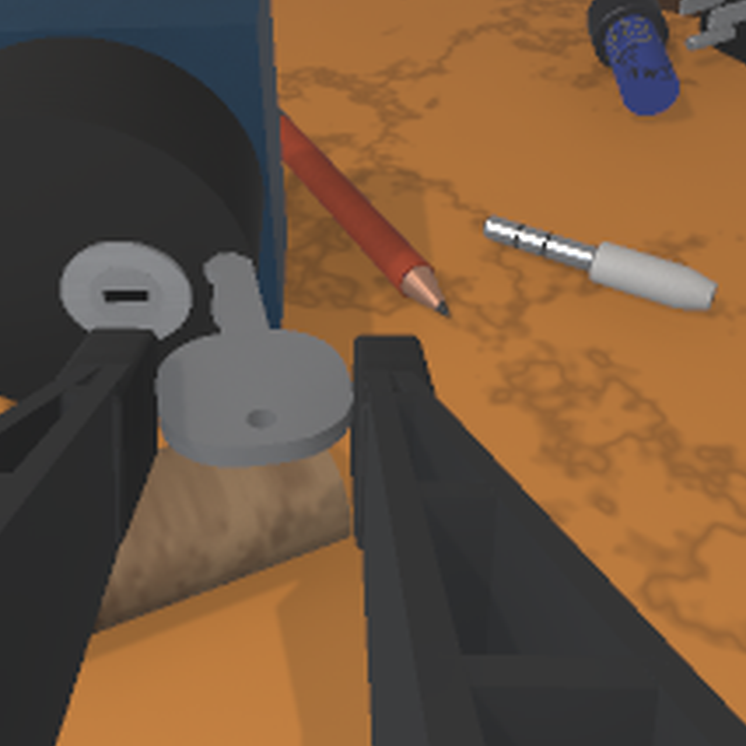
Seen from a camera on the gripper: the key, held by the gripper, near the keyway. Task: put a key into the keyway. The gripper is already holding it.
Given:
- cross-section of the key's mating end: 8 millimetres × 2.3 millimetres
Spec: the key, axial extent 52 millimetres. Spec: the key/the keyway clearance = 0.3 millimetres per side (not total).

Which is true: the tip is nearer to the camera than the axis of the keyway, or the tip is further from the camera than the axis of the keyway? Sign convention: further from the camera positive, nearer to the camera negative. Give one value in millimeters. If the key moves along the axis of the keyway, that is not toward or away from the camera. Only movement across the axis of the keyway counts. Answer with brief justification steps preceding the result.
Tip at (226, 259), keyway at (126, 296)
Gap along the axis ≈ 8.7 mm
Pushed straight in, it lands at (230, 228)
Its miss has a component of 84.6 px nearer to the camera
Scale that way ≈ 4.22 px/mm
Offset = 84.6 / 4.22 = 20.0 mm
Answer: -20.0

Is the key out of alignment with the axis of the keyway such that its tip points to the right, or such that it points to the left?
left

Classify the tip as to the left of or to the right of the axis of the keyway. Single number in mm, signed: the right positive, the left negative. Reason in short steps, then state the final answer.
Tip at (226, 259), keyway at (126, 296)
Gap along the axis ≈ 8.7 mm
Pushed straight in, it lands at (230, 228)
Its miss has a component of 89.5 px to the right
Scale that way ≈ 5.5 px/mm
Offset = 89.5 / 5.5 = 16.3 mm
Answer: 16.3

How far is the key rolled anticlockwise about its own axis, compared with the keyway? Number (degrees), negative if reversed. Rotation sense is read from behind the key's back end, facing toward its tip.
-3

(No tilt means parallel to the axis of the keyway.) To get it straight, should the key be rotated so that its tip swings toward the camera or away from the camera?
Toward the camera

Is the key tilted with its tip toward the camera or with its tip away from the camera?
It's tilted 11° with its tip away from the camera.

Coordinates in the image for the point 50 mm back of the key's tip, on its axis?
(265, 443)

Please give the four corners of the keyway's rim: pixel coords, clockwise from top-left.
(102, 291), (147, 289), (149, 301), (104, 302)
